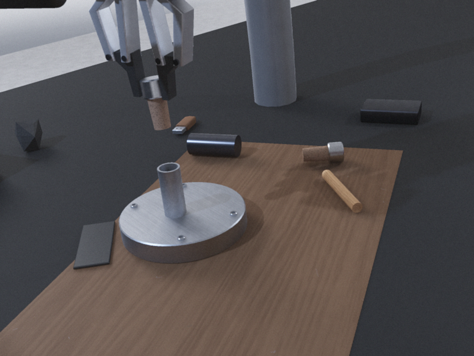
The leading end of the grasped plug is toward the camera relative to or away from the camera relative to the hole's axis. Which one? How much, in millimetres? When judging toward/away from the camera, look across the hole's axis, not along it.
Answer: 3.9 mm away
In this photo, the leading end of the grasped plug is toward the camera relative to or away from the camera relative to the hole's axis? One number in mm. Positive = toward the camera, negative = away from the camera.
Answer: -3.9
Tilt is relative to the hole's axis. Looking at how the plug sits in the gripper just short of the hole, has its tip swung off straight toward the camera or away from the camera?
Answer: Its tip has swung 7° toward the camera.
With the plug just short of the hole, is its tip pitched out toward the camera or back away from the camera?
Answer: Out toward the camera
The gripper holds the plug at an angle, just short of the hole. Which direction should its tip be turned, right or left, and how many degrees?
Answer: Left, 3 degrees
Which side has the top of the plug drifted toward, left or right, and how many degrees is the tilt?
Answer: Left, 3°
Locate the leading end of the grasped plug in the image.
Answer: x=162, y=127
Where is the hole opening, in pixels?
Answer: x=168, y=167
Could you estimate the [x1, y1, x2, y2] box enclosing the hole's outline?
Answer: [158, 163, 177, 171]
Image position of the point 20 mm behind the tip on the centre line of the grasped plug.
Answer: x=157, y=102
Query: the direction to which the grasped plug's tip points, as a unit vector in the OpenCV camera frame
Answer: [0.16, 0.93, 0.33]
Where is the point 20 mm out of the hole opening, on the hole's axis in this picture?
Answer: x=164, y=143
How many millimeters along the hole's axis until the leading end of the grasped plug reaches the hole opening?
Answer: 31.5 mm
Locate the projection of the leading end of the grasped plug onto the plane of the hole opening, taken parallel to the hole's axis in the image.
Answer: x=168, y=165
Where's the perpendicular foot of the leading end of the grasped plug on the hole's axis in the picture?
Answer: x=162, y=129
